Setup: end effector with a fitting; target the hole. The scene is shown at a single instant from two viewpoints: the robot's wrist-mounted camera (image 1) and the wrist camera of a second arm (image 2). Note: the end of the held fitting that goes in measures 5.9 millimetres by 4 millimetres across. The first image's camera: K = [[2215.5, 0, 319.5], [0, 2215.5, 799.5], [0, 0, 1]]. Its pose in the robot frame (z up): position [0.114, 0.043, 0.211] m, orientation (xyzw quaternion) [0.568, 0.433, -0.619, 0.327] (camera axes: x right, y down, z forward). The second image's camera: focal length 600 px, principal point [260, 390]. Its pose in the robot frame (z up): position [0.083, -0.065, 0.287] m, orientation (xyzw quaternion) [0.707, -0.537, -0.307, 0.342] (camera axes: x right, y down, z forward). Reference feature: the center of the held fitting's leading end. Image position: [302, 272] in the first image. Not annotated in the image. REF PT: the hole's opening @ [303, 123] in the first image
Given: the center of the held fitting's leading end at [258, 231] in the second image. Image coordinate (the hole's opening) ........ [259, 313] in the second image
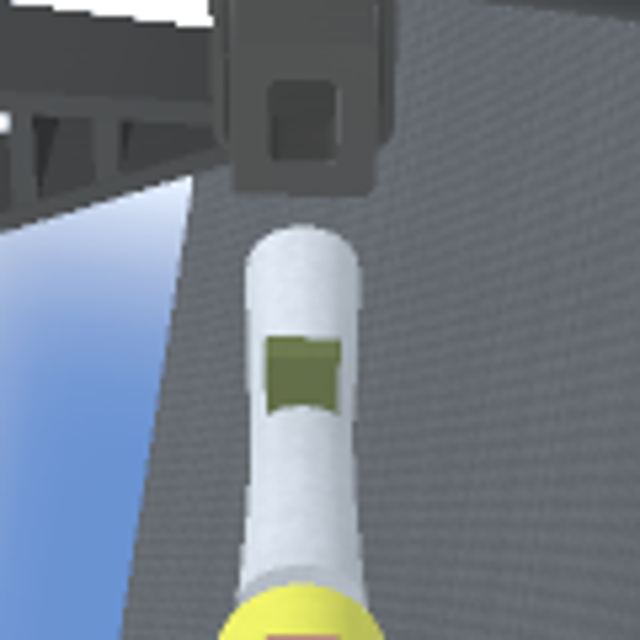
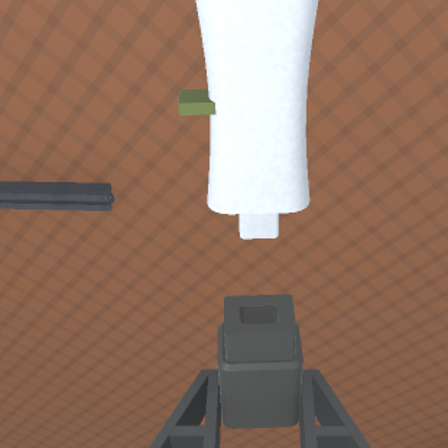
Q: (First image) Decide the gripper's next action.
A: It's lined up and straight, so push it straight in.
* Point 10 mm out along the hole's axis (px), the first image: [303, 211]
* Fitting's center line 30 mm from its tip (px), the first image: [301, 608]
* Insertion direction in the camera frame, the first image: [0.00, -0.78, 0.62]
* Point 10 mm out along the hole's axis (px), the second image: [258, 266]
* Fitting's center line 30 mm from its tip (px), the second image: [257, 5]
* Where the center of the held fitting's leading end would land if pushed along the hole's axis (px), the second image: [259, 313]
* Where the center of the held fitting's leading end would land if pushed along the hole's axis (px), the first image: [303, 123]
